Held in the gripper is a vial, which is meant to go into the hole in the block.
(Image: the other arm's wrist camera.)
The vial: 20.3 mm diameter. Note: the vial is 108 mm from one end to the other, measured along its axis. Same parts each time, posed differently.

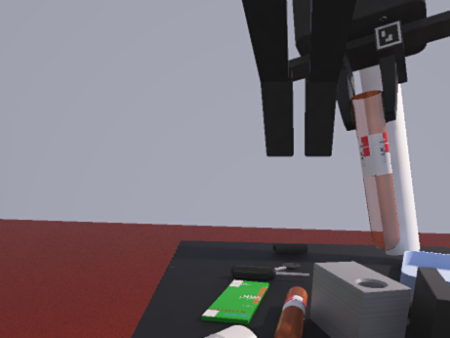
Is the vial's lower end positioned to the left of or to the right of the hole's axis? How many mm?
right, 9.0 mm

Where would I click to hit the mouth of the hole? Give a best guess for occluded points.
(371, 283)

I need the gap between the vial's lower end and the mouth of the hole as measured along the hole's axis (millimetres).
26.5 mm

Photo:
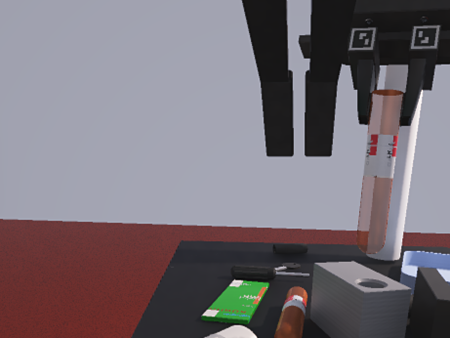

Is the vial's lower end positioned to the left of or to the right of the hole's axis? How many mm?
left, 4.0 mm

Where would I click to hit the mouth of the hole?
(371, 283)

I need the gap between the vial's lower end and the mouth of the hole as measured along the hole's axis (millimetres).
23.7 mm

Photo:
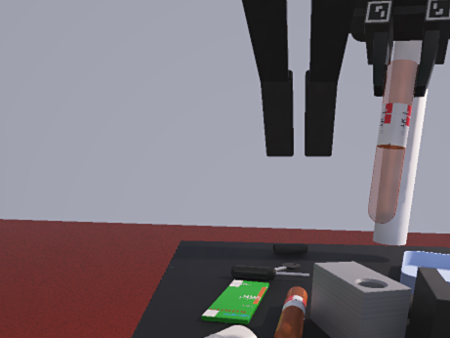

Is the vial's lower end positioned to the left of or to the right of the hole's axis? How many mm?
right, 1.1 mm

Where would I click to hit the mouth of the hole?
(371, 283)

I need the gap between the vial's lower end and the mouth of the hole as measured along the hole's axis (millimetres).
44.9 mm

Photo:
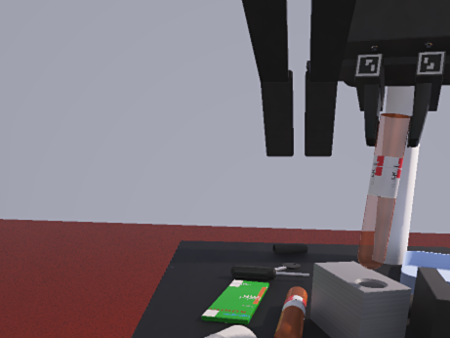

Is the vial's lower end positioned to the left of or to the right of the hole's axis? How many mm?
left, 2.7 mm

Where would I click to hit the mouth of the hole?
(371, 283)

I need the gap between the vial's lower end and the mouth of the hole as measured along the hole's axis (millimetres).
10.8 mm
